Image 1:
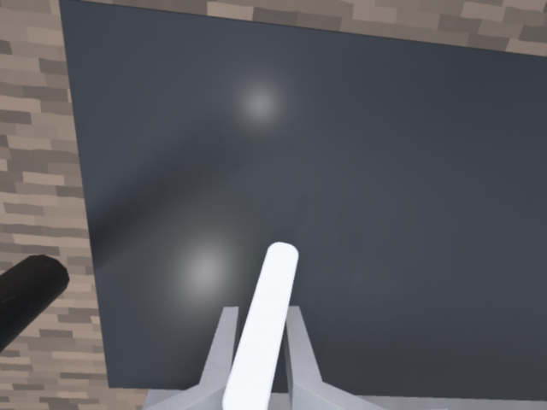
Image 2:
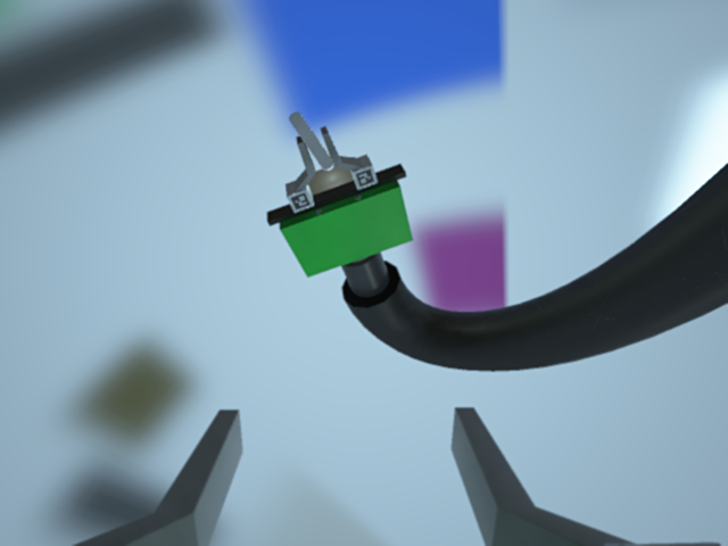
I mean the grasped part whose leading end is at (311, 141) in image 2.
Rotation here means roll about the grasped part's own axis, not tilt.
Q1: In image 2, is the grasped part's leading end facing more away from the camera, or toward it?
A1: toward
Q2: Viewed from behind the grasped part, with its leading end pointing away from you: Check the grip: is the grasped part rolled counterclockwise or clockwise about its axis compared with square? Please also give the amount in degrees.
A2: 15° clockwise
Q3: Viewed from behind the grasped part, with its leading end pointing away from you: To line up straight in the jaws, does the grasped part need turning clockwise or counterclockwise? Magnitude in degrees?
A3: 15° counterclockwise
